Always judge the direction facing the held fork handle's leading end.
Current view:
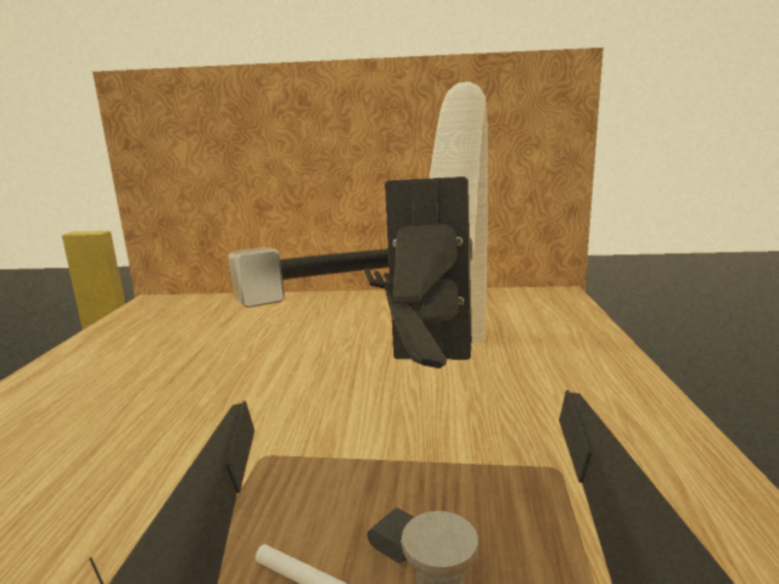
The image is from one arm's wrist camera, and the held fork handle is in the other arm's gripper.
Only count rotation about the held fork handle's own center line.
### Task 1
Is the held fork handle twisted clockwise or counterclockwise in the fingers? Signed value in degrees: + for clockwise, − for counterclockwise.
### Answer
16
